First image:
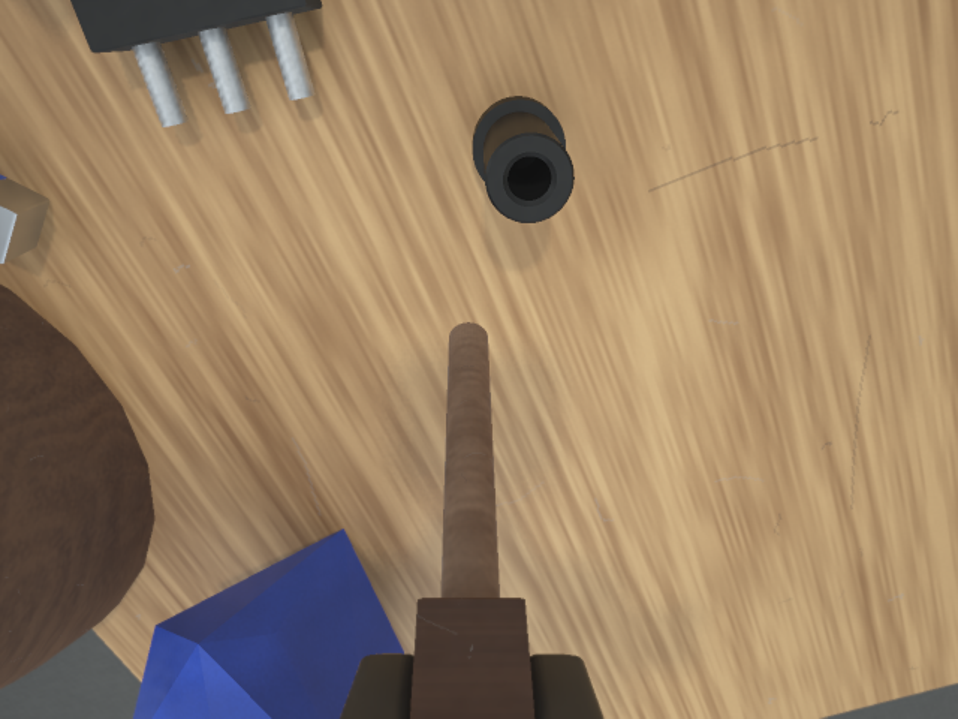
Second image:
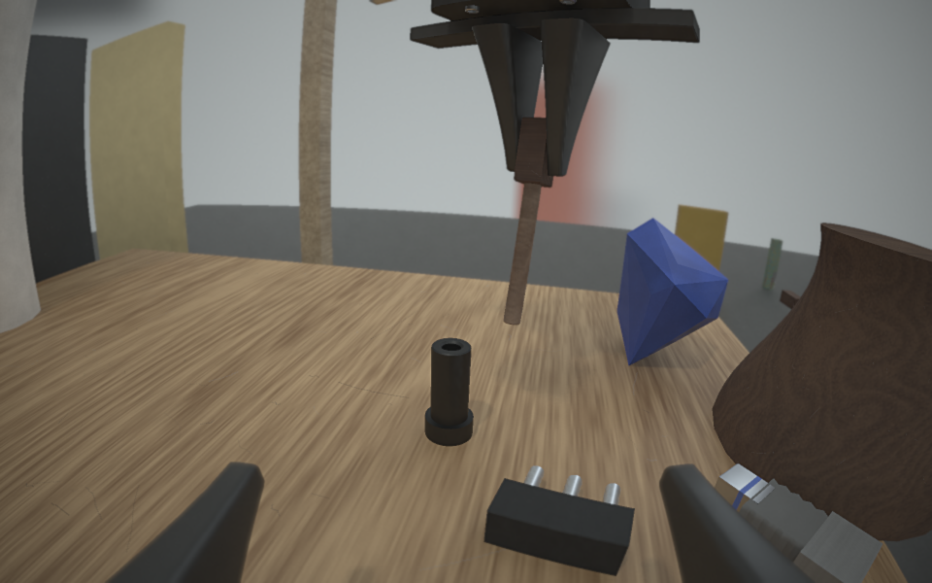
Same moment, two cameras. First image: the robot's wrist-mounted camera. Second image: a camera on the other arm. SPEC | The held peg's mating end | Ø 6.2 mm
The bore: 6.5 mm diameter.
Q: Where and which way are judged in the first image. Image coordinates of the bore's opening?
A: (529, 179)
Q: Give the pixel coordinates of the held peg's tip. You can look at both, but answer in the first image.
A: (468, 337)
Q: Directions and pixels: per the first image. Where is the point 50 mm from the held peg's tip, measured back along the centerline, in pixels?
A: (470, 626)
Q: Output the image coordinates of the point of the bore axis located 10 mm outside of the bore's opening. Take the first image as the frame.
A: (535, 194)
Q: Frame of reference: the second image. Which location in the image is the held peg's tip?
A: (511, 323)
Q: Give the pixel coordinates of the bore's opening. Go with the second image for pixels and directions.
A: (451, 345)
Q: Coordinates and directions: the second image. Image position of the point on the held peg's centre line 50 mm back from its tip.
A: (533, 183)
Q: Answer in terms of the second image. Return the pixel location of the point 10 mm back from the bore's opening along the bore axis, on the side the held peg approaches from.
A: (452, 317)
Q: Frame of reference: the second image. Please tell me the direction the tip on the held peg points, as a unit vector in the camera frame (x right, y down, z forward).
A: [-0.14, 0.98, 0.14]
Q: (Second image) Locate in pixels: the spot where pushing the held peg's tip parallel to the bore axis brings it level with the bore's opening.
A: (511, 329)
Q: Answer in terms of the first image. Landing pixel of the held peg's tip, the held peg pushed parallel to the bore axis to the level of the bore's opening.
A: (468, 330)
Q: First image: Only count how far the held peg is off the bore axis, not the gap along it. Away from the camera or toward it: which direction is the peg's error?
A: Away from the camera.
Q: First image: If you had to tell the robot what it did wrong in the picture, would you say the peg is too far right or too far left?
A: I'd say it's too far left.
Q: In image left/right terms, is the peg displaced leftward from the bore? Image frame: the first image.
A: Yes
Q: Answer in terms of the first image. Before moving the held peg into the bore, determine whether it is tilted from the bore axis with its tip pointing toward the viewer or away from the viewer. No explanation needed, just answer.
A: Toward
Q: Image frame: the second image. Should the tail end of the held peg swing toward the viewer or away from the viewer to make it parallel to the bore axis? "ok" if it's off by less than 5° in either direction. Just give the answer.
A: Toward
